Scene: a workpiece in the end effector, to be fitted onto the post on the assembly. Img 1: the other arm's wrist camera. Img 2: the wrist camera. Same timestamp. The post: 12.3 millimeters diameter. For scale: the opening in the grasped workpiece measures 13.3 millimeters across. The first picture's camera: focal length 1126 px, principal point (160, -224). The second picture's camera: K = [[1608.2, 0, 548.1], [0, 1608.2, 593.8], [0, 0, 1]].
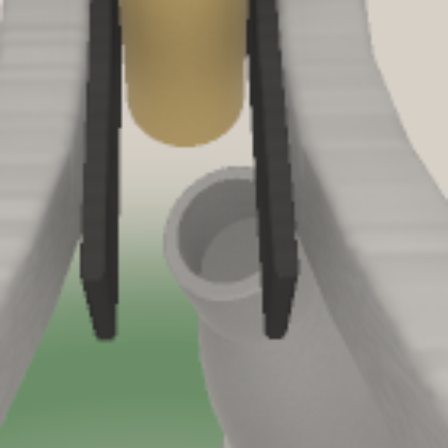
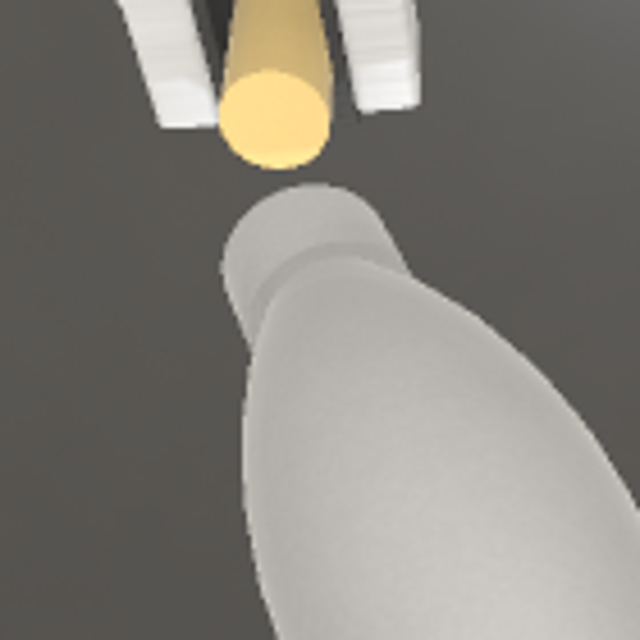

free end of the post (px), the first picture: (185, 93)
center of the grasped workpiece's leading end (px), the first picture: (229, 229)
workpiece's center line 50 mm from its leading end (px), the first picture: (328, 401)
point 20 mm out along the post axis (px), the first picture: (187, 190)
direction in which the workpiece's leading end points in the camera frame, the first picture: [-0.33, -0.74, -0.59]
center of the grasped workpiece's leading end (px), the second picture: (306, 260)
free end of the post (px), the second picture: (274, 121)
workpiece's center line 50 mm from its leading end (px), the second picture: (462, 583)
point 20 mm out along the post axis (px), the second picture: (263, 227)
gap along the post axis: 27.6 mm
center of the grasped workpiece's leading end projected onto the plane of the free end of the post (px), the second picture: (317, 110)
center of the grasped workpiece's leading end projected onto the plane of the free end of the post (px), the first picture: (232, 100)

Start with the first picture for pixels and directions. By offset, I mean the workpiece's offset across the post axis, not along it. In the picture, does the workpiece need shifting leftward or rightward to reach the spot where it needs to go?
It needs shifting leftward.

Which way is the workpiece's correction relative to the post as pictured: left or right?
Left

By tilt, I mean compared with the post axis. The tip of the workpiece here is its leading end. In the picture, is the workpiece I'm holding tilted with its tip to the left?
Yes

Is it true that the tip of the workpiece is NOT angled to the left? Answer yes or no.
no

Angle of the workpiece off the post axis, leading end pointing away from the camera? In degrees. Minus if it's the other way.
+2.3

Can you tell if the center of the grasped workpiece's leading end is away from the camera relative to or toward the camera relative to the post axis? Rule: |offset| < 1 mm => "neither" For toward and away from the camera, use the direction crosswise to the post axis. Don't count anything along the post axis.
neither

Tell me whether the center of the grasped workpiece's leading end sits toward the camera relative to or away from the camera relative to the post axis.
toward
